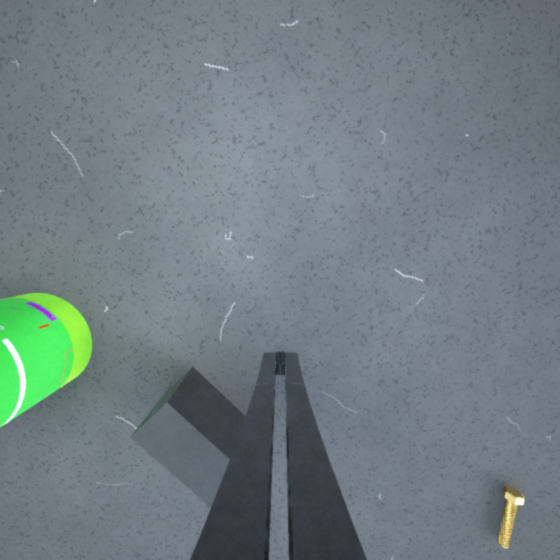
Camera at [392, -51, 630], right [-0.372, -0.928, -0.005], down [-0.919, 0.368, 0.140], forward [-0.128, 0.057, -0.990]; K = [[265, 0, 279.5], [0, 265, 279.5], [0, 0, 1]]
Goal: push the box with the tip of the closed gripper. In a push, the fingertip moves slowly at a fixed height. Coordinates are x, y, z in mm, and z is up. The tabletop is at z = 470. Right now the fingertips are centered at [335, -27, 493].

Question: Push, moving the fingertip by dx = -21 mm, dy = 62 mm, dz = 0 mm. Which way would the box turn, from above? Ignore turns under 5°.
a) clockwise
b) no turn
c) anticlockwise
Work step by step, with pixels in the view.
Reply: The push goes from [280, 356] to [193, 427].
In the view, it goes mostly left.
The center of mass is at [206, 435]. Projected to the push's height, it's at [204, 440].
The push's line passes above the center of mass.
Pushing left, above the center of mass, turns it counterclockwise.
Answer: c

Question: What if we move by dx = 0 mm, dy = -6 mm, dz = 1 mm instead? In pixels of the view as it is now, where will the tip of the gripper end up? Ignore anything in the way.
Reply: [291, 353]
